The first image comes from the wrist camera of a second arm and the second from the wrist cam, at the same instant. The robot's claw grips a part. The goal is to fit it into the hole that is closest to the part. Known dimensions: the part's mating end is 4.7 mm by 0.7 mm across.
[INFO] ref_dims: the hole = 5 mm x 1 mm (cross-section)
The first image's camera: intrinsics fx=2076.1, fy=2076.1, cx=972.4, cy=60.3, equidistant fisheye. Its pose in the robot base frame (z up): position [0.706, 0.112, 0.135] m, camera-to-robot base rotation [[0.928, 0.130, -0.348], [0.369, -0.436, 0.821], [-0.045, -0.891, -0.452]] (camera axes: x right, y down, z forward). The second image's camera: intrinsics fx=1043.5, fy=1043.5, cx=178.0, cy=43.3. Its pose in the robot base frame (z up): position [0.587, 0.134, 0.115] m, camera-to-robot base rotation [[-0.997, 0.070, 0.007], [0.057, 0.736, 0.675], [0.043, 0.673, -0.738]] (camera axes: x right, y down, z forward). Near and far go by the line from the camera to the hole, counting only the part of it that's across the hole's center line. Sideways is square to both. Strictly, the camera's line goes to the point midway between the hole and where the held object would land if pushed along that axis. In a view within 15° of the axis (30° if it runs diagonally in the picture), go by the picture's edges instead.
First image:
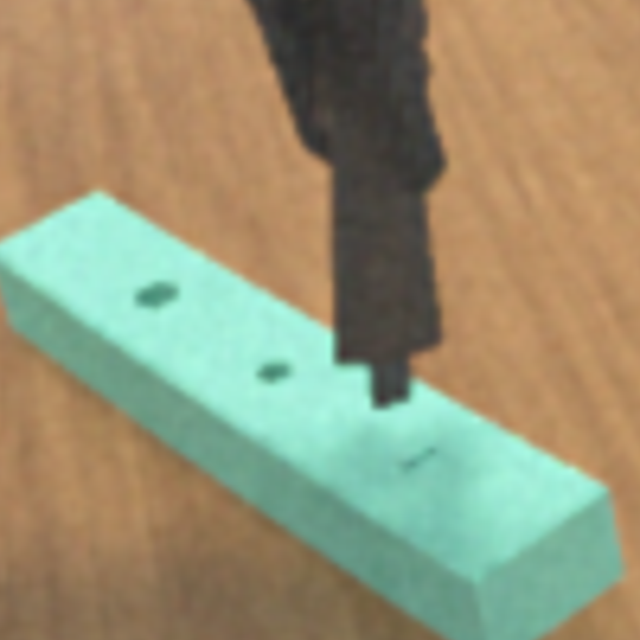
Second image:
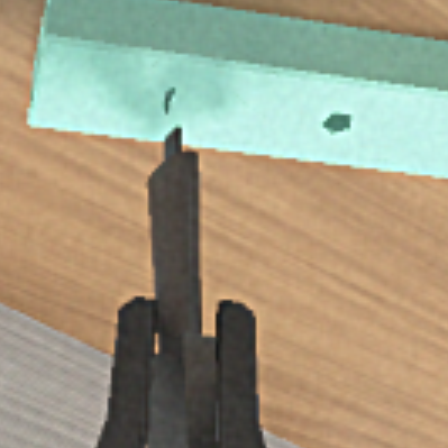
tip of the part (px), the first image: [393, 405]
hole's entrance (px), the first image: [416, 459]
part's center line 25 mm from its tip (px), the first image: [376, 165]
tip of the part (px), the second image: [171, 133]
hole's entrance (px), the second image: [168, 100]
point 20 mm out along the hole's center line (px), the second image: [173, 213]
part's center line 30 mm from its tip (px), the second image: [180, 352]
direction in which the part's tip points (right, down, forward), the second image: [-0.04, -0.80, 0.60]
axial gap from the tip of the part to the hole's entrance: 7 mm
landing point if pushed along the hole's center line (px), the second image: [169, 94]
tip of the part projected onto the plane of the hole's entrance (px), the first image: [408, 465]
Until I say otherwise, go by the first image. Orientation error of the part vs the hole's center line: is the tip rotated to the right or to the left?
left
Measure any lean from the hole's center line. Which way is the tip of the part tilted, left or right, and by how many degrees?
Left, 8 degrees
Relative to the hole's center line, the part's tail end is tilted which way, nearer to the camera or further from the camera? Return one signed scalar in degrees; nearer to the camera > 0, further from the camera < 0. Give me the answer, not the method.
-7
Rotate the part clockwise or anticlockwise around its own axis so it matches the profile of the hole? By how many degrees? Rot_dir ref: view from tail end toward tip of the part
Can't tell exactly from this view: probably between 7° anticlockwise and 35° anticlockwise. A closer look or another angle would help.
